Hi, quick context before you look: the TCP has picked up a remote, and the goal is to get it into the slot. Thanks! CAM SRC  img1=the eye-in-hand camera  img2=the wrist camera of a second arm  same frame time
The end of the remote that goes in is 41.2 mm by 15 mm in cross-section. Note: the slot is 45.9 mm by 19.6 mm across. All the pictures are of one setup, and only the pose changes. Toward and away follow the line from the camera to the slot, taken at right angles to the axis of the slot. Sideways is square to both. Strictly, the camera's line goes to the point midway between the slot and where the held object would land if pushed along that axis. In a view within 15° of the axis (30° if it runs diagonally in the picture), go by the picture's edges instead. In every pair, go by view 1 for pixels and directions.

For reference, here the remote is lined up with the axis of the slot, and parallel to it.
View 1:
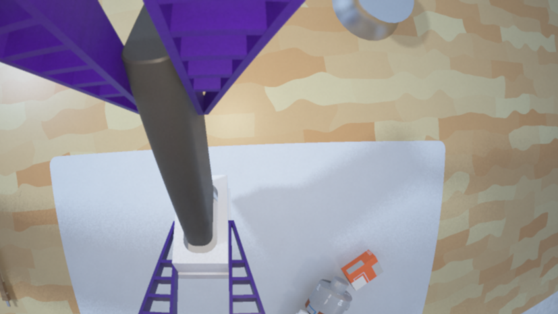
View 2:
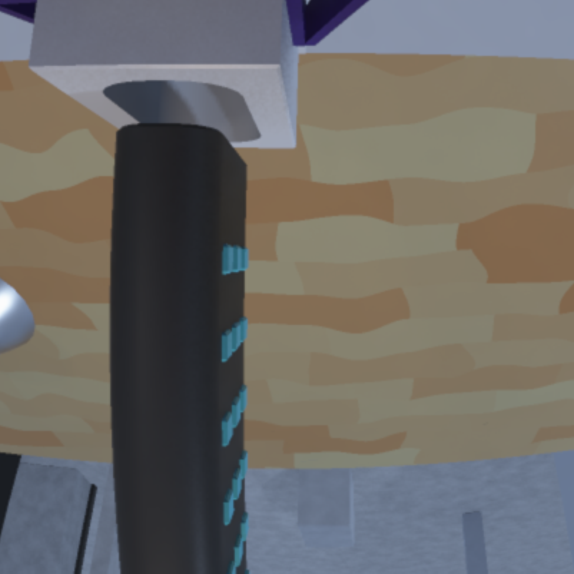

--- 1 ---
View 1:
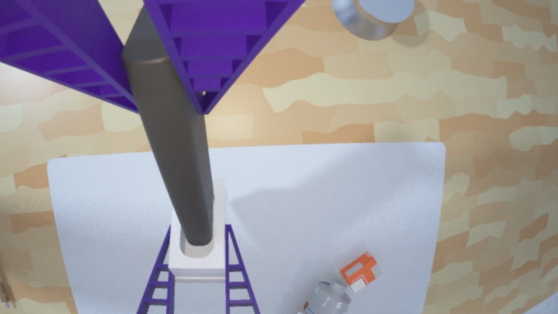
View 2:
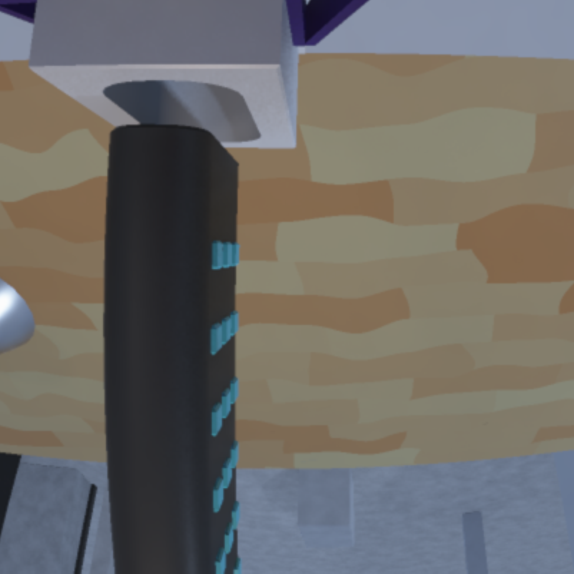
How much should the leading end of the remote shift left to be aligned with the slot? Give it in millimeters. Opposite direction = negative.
+2.7
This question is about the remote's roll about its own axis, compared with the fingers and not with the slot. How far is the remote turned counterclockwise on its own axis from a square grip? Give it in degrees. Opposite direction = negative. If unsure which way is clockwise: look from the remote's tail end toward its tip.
0.0
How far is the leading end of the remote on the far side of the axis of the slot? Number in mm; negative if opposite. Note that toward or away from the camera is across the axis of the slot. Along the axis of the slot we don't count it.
+2.4
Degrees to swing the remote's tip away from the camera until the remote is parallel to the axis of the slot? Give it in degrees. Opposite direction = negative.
+0.4
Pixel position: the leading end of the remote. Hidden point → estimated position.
(200, 212)

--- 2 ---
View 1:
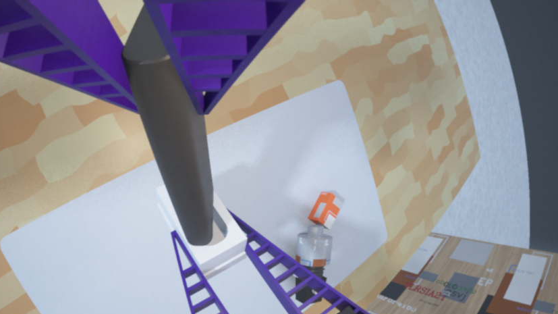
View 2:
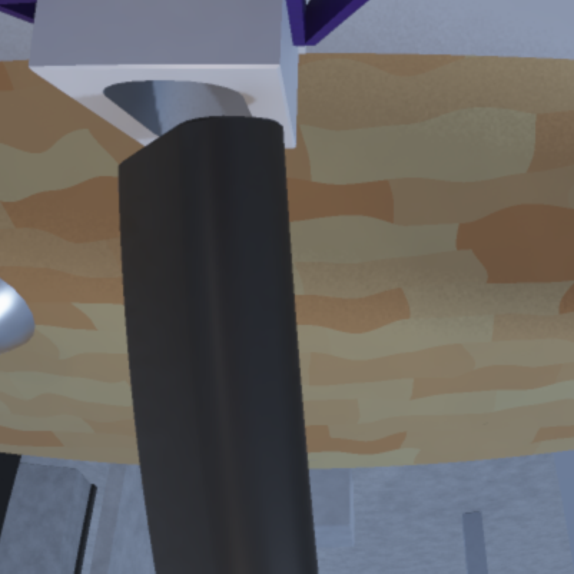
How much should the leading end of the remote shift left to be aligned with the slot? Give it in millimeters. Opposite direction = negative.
+0.9
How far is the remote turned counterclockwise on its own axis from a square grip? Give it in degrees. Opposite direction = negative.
0.0
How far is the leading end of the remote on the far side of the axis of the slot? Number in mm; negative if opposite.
-3.1
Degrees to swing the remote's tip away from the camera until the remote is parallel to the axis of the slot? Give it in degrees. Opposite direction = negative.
-2.8
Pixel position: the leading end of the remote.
(200, 212)

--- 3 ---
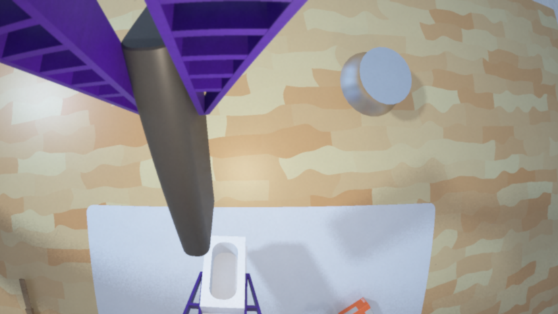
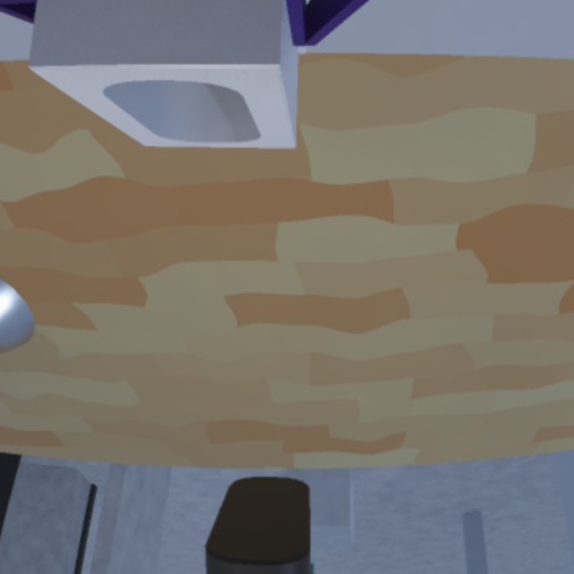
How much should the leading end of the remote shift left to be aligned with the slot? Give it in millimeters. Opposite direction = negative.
-11.2
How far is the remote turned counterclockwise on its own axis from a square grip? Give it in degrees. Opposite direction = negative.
-3.6
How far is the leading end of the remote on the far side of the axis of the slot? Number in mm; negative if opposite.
+4.5
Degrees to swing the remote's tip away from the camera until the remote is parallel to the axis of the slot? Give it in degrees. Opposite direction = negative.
-2.1
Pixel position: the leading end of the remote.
(199, 222)

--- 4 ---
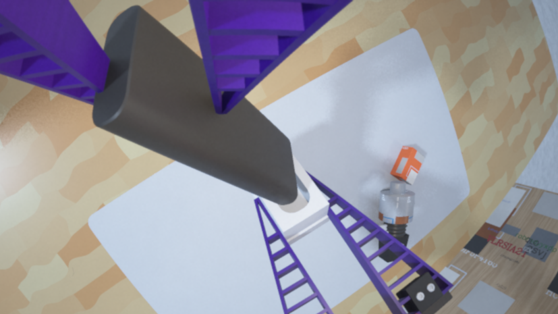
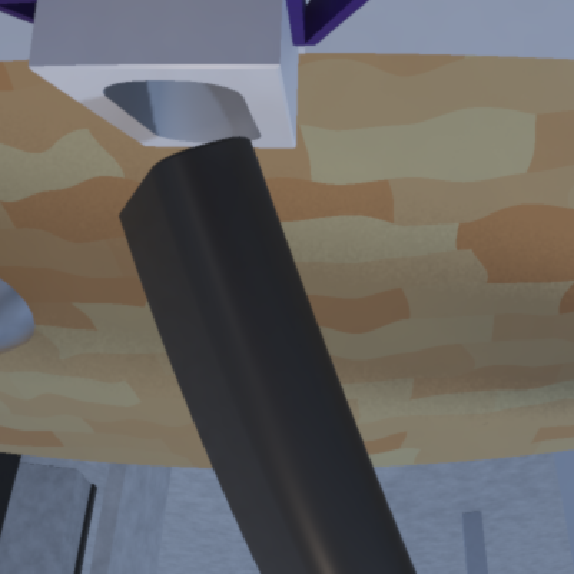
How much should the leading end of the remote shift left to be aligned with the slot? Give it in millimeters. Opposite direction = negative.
+2.0
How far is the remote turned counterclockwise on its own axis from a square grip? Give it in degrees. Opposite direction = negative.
+4.3
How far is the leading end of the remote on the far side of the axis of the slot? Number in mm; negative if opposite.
+1.0
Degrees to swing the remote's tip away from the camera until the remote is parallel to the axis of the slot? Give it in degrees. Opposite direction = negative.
-8.3
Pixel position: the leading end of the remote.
(282, 169)

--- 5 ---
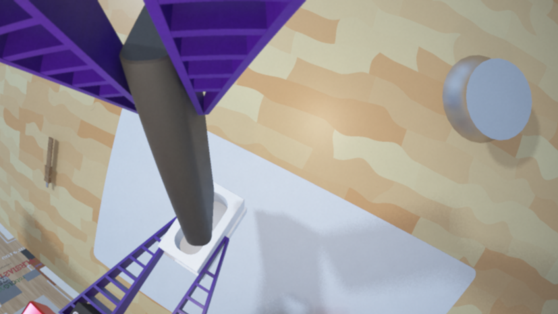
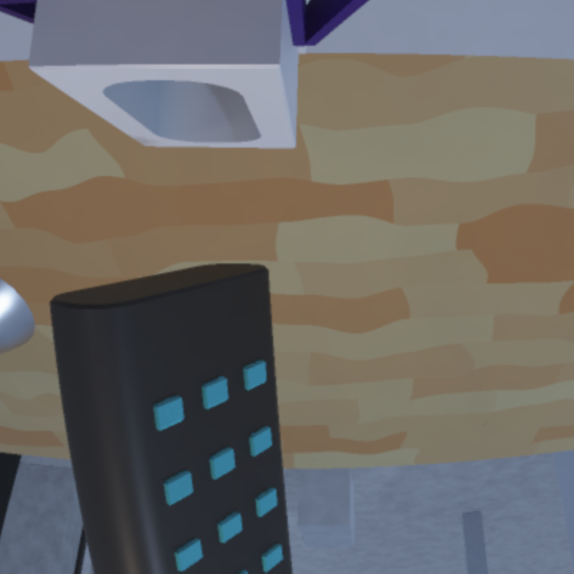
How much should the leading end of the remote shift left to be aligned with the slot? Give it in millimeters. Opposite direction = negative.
+1.8
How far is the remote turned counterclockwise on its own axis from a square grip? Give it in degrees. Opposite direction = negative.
-1.6
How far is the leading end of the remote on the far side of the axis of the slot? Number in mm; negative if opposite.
-2.3
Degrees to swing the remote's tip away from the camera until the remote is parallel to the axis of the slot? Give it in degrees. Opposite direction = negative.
+7.1
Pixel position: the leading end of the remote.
(200, 212)
